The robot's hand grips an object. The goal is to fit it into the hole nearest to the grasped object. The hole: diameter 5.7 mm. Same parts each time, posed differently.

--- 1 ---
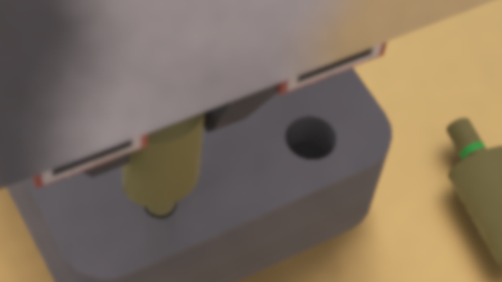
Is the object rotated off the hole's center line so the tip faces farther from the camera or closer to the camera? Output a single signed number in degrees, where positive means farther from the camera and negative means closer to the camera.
0
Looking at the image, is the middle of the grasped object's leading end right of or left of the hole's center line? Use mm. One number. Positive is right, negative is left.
0.0
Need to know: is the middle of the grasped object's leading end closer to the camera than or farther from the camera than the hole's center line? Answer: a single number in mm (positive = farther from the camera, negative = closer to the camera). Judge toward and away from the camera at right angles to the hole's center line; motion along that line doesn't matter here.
0.0
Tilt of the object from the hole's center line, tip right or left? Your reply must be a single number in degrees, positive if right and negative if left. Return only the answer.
0
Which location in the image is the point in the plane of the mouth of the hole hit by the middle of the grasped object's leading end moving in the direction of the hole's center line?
(160, 204)

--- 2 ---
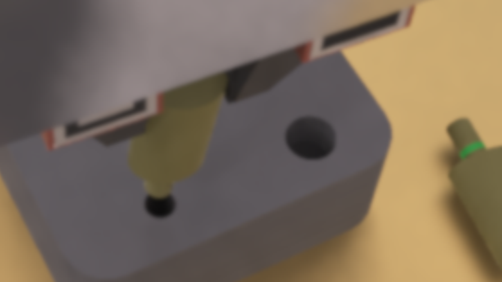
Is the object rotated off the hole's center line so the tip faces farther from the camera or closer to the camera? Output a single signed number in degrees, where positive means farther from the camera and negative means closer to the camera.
-4
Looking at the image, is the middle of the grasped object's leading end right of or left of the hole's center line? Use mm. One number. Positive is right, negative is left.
-0.4
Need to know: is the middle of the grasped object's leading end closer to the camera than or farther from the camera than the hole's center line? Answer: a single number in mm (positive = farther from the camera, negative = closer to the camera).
1.2
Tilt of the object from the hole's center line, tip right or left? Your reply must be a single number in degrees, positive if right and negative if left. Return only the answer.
-7
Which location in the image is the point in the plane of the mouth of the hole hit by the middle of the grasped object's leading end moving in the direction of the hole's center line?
(157, 198)

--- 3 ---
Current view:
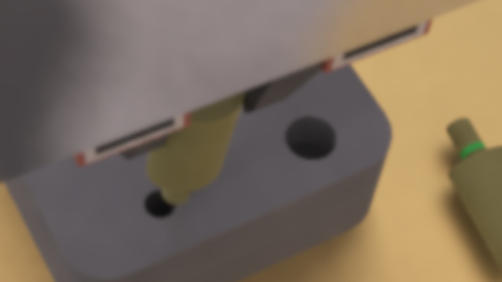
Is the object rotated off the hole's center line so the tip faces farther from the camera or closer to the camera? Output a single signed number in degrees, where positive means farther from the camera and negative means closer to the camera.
-3
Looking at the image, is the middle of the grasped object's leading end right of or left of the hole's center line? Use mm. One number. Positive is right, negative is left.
2.8
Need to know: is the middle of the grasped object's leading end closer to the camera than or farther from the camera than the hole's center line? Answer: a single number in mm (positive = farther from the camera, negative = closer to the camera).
1.5
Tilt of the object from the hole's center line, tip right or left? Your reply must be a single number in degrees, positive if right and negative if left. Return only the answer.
-7
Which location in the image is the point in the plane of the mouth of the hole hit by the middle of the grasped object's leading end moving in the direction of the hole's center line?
(175, 197)
